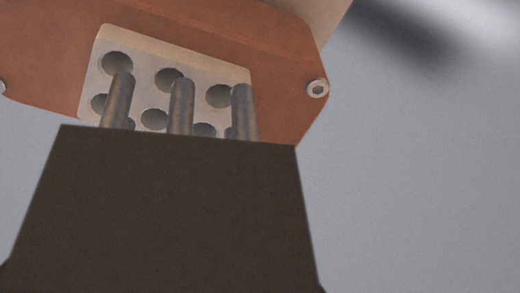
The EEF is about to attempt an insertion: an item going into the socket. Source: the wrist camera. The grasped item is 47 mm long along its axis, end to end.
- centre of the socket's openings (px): (161,103)
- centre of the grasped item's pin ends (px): (181,108)
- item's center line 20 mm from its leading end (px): (174,182)
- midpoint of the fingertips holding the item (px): (166,268)
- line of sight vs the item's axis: 41°
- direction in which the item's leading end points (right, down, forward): [0.02, -0.66, 0.75]
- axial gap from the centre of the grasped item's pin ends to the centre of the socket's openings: 7 mm
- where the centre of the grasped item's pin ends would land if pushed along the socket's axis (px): (183,89)
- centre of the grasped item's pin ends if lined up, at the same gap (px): (158,122)
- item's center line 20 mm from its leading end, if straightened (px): (174,179)

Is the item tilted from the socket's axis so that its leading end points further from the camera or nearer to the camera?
nearer

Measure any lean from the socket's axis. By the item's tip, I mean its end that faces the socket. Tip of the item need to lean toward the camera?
No

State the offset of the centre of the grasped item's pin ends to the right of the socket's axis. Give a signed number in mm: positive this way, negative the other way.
4

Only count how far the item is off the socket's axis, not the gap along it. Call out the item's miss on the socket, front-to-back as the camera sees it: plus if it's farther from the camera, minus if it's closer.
-5 mm

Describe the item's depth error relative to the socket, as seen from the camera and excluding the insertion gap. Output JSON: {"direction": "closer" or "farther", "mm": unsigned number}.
{"direction": "closer", "mm": 5}

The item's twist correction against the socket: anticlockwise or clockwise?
The twist correction is clockwise.

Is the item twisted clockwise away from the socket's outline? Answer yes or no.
No

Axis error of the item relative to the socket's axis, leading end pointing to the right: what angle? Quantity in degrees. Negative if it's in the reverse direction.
0
